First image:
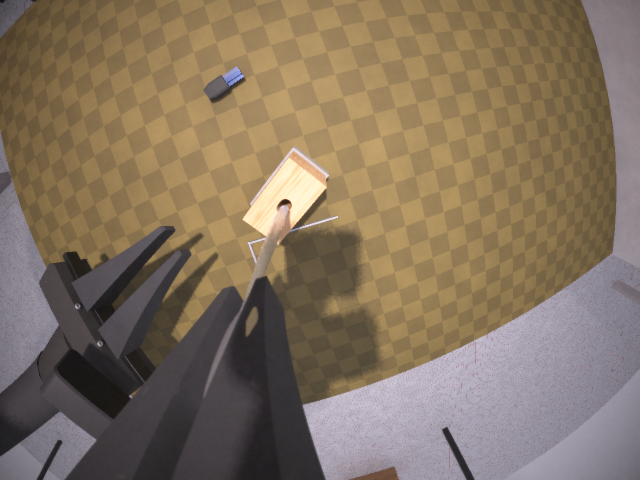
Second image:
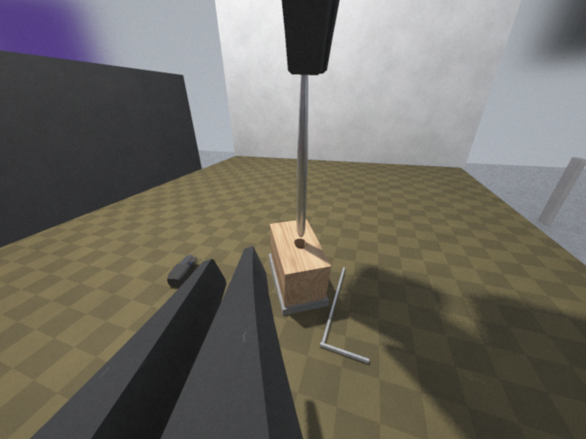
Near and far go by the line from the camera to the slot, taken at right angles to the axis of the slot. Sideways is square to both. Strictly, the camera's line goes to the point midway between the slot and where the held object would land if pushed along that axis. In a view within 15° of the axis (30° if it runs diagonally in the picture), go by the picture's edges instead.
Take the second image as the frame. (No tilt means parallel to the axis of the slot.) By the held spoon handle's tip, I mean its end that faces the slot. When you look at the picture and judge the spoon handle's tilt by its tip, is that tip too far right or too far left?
The tip is too far right.
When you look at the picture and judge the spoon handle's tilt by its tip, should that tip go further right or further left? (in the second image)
The tip should go further left.
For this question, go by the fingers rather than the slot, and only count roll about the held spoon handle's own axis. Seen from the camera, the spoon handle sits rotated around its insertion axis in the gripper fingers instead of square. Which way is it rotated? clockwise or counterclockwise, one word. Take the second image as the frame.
counterclockwise
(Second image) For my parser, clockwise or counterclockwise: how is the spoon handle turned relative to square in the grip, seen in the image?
counterclockwise
